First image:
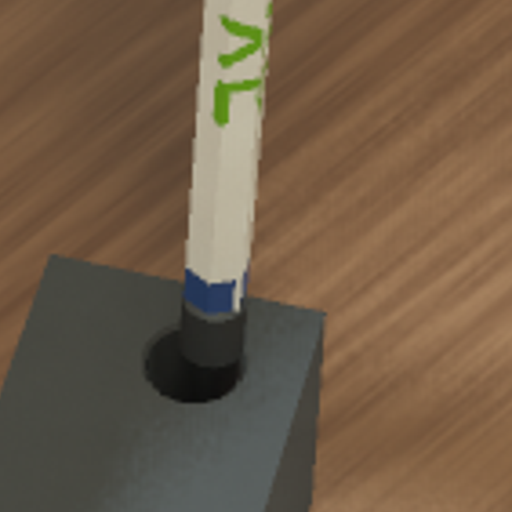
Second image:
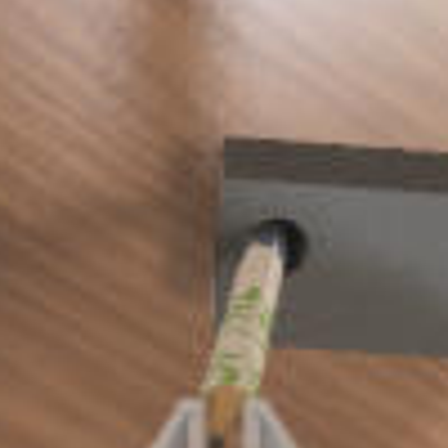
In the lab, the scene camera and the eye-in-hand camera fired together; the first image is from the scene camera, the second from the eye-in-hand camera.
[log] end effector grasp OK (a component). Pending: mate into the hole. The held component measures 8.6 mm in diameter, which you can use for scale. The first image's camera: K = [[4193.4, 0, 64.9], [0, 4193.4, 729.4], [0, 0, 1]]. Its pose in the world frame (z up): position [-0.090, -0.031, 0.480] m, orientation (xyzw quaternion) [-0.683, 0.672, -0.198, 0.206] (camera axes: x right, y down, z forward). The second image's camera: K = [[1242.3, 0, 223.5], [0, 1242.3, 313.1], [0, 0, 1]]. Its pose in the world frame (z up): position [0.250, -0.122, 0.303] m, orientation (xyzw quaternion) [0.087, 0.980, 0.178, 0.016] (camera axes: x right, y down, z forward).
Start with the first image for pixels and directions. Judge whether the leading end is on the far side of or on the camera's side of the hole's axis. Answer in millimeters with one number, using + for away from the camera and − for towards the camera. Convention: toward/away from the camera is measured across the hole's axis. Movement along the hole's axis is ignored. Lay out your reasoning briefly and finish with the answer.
The first image: leading end at [211, 349], hole at [193, 362]
The second image: leading end at [268, 240], hole at [278, 248]
Let g be the gap along the axis, d the offset away from the first image's camera, and s the offset to the right in the first image
s ≈ 2.2 mm
In the first image it looks 1.8 mm out along the axis: 0.62 g + 0.79 d = 1.8
In the second image it looks -1.9 mm across the axis (right is positive): -1.0 d - 0.01 s = -1.9
Solving: g = 0.5 mm, d = 1.9 mm
Final answer: 1.9
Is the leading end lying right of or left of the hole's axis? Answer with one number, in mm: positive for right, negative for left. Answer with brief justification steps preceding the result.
Leading end at [211, 349], hole at [193, 362]
Gap along the axis ≈ 0.5 mm
Pushed straight in, it lands at [211, 351]
Its miss has a component of 16.8 px right
Scale that way ≈ 7.57 px/mm
Offset = 16.8 / 7.57 = 2.2 mm
Final answer: 2.2
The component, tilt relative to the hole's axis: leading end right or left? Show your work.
Leading end at [211, 349]
50 mm back along its center line: [233, 65]
If it were straight, that would be at [220, 94]
The difference has a component of 12.2 px right
At about 8.17 px/mm, that's 12.2 / 8.17 = 1.5 mm
Its tail end leans asin(1.5 / 50) = 2° that way, so its leading end points left
Final answer: left
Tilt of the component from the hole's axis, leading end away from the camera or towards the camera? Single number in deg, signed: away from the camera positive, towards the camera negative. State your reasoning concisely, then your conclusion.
Leading end at [211, 349]
50 mm back along its center line: [233, 65]
If it were straight, that would be at [220, 94]
The difference has a component of 31.1 px away from the camera
At about 6.14 px/mm, that's 31.1 / 6.14 = 5.1 mm
Its tail end leans asin(5.1 / 50) = 6° that way, so its leading end points towards the camera
Final answer: -6
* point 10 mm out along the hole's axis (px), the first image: [195, 314]
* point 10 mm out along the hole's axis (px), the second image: [279, 262]
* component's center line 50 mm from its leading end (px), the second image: [248, 318]
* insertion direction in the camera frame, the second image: [0.00, -0.35, 0.94]
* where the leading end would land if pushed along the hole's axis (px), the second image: [268, 239]
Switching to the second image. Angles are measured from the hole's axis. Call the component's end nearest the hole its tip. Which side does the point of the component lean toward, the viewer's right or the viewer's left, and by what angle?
The viewer's right, 6°
